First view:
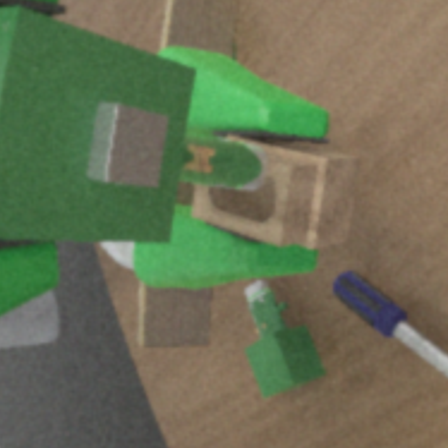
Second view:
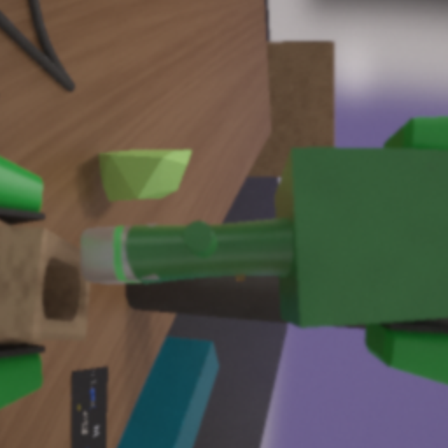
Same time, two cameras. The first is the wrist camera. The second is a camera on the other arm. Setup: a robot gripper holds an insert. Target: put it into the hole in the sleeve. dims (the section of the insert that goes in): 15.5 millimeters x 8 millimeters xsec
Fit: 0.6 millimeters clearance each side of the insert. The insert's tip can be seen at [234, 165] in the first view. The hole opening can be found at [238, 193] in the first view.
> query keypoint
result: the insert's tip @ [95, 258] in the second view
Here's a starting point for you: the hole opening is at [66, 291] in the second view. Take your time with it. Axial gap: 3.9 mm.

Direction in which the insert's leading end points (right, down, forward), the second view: [-0.98, 0.05, -0.17]
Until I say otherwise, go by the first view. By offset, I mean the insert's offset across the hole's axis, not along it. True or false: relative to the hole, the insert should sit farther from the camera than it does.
True
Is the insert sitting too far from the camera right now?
No
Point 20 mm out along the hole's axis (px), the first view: [164, 199]
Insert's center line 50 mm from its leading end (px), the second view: [401, 243]
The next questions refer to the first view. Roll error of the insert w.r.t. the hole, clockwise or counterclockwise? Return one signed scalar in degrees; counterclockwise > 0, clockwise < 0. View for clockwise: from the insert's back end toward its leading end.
+5
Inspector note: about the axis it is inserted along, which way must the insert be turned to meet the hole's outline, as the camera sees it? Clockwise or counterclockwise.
clockwise
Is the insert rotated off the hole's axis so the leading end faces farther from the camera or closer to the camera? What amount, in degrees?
Farther, 2 degrees
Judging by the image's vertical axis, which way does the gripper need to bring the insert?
Down
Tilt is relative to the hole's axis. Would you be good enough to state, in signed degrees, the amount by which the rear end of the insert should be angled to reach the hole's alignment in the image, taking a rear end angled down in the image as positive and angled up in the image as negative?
+7°
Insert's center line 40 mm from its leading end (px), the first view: [62, 134]
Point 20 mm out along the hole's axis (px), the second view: [188, 301]
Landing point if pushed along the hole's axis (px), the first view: [247, 164]
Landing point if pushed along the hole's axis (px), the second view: [73, 256]
